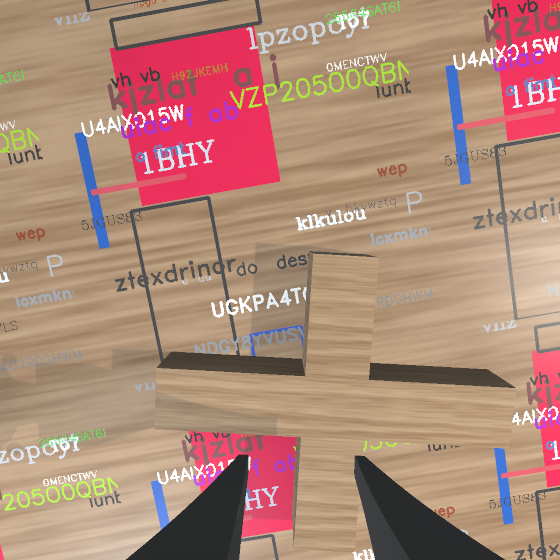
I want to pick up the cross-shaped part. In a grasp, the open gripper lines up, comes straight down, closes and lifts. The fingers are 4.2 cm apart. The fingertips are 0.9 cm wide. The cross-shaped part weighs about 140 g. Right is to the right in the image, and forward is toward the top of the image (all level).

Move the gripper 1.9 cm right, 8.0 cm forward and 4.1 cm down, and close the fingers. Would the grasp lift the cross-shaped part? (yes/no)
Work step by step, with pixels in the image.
Open fingertips: (293, 255) and (382, 257)
Their height above the table: 2.0 cm
Way in: clear.
The fingers overlap it by 0.8 cm from their tips.
Width at the pads: 2.9 cm
Once gripped, the pads press on it head-on.
Weight: about 140 g
Center of mass: (331, 397), 7.1 cm horizontally from the middle of where it's gripped
The pads can hold that.
Answer: yes

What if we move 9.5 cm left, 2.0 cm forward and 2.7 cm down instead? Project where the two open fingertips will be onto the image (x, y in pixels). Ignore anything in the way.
(43, 390) and (136, 392)

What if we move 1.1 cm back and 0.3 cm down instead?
(249, 485) and (352, 486)

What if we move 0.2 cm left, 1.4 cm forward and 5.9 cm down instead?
(252, 378) and (331, 379)
